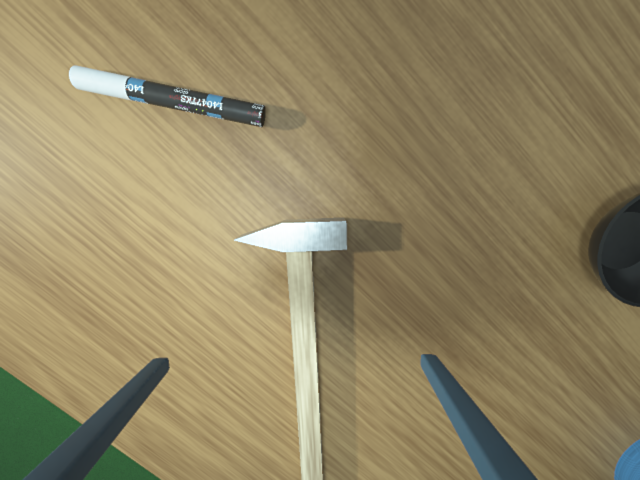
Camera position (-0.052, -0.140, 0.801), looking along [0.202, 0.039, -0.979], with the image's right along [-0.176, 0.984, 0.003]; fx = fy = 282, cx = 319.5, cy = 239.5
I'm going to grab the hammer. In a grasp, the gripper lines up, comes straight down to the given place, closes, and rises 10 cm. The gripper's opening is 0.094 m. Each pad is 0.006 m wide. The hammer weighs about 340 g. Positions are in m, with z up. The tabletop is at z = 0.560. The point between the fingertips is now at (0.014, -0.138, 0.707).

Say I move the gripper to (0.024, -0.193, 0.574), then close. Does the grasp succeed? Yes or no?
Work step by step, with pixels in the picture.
Open fingertips: (184, 261) and (297, 260)
Their height above the table: 0.014 m
Way in: a finger hits the hammer at (297, 258).
Answer: No
